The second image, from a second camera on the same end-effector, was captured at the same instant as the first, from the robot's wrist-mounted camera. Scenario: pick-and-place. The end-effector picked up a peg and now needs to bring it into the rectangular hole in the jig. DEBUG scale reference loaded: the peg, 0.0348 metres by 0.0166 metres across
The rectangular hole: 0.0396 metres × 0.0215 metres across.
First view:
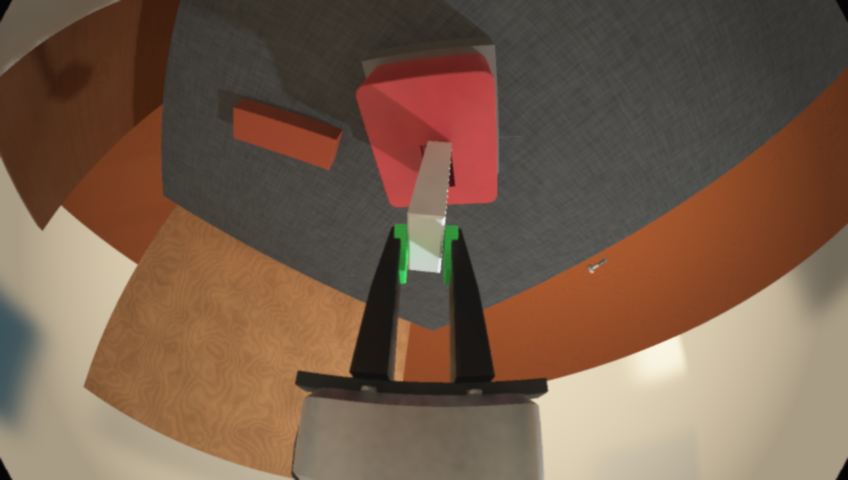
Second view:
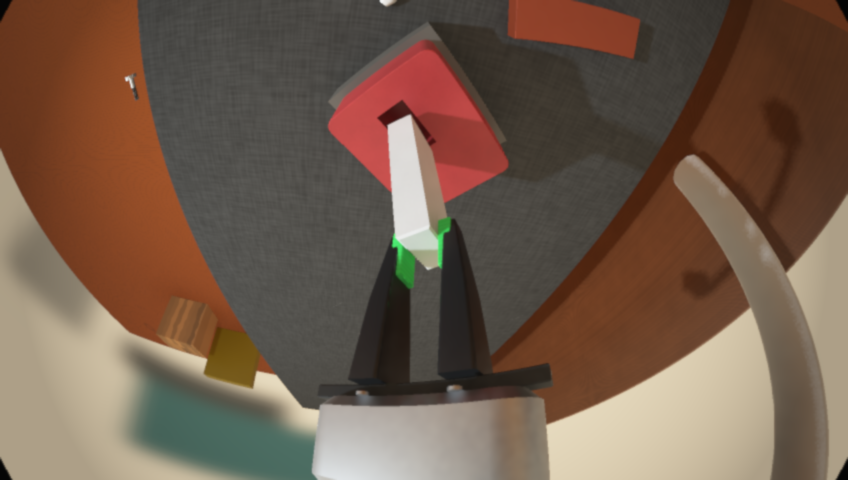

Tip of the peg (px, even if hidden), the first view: (438, 163)
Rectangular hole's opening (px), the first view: (438, 166)
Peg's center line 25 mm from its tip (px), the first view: (436, 179)
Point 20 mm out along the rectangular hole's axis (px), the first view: (436, 183)
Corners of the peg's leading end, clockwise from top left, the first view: (429, 141), (450, 143), (447, 184), (427, 182)
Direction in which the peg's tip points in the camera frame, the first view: [0.11, -0.63, 0.77]
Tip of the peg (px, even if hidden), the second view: (410, 137)
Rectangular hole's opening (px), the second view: (407, 129)
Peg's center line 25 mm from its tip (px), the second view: (414, 160)
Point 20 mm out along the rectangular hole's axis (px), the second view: (406, 143)
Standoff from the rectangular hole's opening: 3.1 mm
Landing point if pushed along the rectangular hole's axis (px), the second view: (410, 135)
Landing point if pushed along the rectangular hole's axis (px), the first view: (438, 161)
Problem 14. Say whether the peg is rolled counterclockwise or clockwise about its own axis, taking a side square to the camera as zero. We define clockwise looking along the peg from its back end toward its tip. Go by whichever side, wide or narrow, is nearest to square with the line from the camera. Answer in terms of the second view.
Counterclockwise
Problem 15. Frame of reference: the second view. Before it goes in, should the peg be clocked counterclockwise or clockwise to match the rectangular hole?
counterclockwise
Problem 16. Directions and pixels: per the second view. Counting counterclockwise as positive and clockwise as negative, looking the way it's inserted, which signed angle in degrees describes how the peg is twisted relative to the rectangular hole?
-10.0°
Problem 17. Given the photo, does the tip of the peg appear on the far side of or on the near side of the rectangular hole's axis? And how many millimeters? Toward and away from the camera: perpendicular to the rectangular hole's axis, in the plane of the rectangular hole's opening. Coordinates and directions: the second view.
4.5 mm to the far side
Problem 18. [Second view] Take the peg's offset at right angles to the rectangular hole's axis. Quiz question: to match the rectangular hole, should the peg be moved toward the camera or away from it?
Toward it
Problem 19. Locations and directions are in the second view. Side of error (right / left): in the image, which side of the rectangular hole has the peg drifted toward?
Right
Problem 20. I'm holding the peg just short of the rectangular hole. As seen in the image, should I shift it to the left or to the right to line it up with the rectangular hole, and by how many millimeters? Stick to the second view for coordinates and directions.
To the left, 2.4 mm
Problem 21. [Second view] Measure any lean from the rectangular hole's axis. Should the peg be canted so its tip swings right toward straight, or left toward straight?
Right
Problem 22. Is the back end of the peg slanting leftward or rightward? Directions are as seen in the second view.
It slants rightward.
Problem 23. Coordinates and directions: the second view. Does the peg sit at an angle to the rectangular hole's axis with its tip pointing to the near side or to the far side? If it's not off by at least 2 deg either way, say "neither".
Near side
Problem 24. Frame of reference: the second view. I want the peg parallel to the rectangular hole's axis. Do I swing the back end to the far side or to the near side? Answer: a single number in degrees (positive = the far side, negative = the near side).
-8.3
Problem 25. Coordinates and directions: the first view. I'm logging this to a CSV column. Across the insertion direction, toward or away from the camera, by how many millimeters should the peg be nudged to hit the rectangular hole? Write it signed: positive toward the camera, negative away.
-5.1
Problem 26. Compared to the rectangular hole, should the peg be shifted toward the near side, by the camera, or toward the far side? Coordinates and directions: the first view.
Toward the far side, 5.1 mm.
